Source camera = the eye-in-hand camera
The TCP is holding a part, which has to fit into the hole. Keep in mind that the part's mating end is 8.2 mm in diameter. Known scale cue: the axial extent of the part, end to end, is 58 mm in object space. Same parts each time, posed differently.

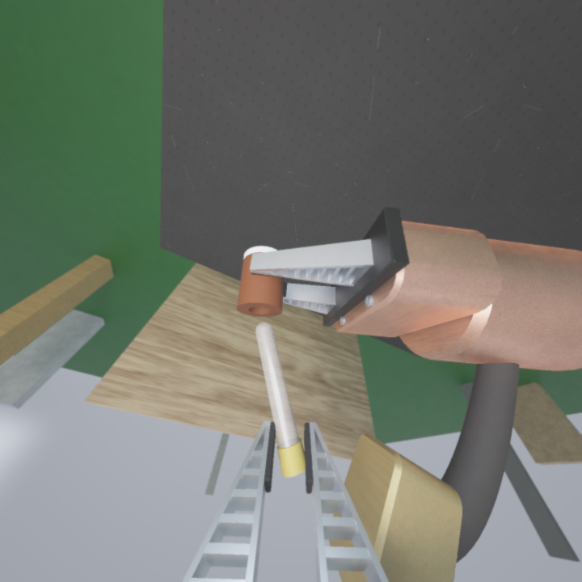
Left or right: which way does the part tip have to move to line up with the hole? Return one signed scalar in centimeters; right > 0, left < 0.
-0.2
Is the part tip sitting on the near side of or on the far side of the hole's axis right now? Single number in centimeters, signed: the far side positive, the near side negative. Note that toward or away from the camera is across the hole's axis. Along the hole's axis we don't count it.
0.3

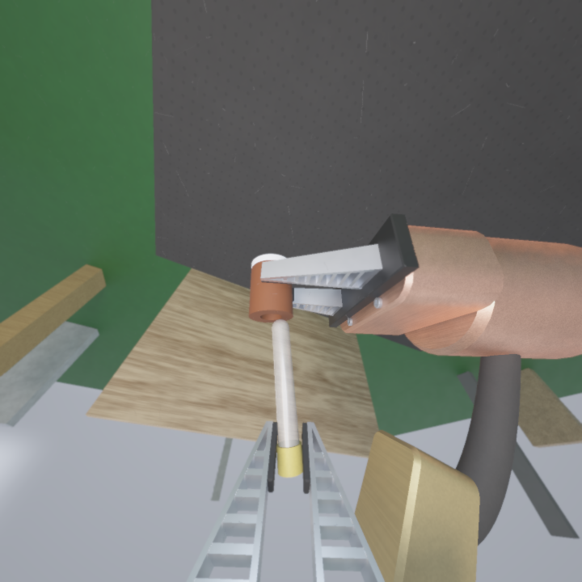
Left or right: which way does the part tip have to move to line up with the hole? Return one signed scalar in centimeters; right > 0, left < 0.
-0.4
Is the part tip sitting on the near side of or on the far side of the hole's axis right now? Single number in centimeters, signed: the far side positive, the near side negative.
-0.1

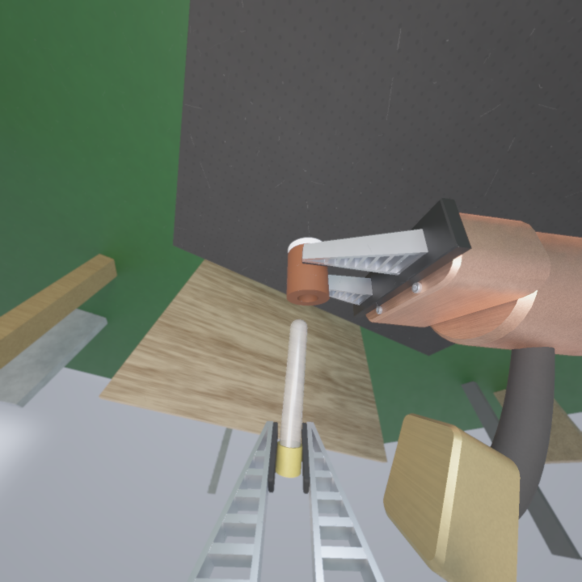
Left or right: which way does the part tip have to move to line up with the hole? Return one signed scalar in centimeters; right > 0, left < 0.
0.4

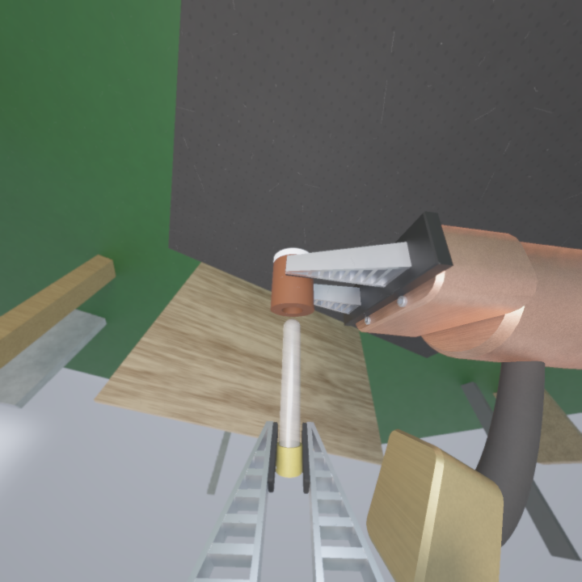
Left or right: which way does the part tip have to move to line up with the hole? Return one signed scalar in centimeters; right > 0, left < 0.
0.0
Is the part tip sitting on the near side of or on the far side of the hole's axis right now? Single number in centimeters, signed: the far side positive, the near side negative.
0.0

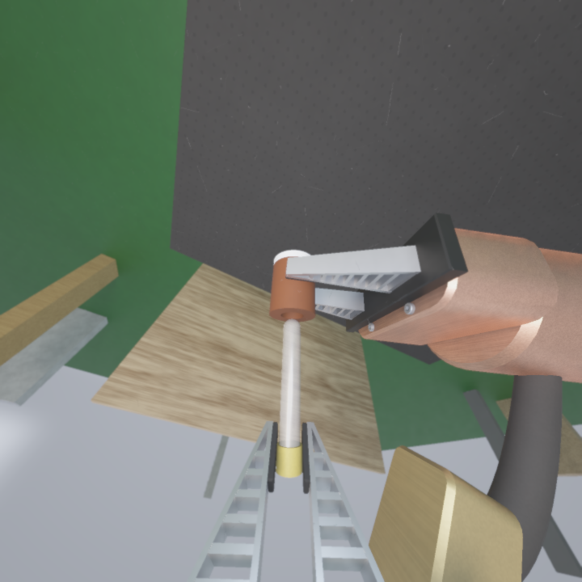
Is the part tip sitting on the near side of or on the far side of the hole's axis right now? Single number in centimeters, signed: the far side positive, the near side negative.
0.4

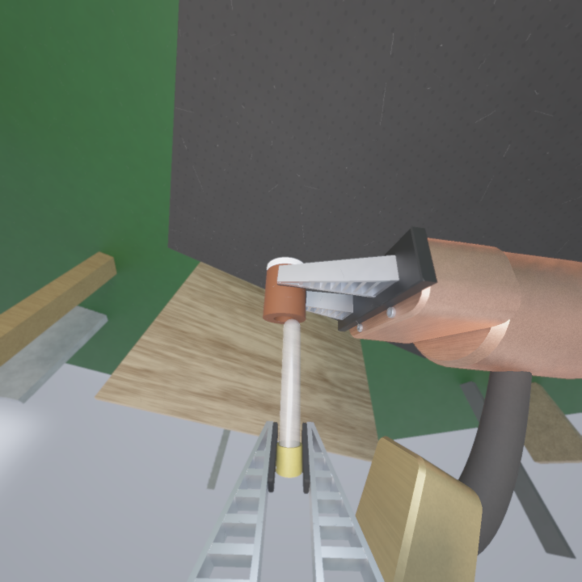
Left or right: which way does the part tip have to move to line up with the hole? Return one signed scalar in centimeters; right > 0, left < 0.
-0.4
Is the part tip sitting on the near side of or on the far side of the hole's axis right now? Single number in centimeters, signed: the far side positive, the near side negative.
-0.4

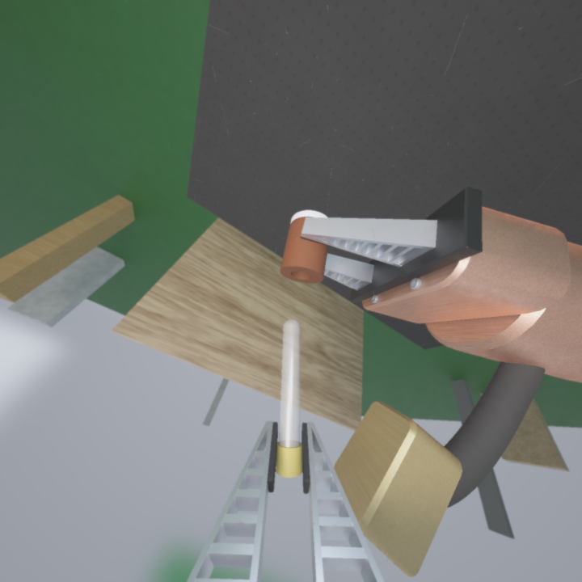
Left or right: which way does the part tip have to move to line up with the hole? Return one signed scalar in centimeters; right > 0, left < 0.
0.0
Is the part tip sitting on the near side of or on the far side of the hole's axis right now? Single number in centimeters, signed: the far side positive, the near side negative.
0.4

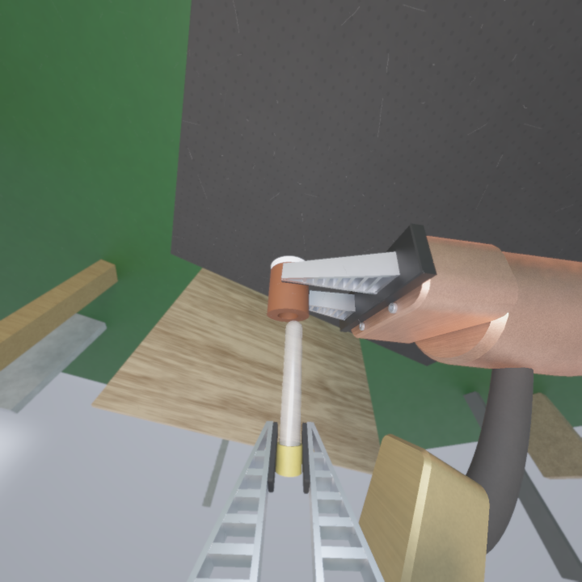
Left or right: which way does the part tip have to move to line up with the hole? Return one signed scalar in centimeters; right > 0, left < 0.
-0.3
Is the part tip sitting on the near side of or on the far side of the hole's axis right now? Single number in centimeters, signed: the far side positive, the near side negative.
-0.1
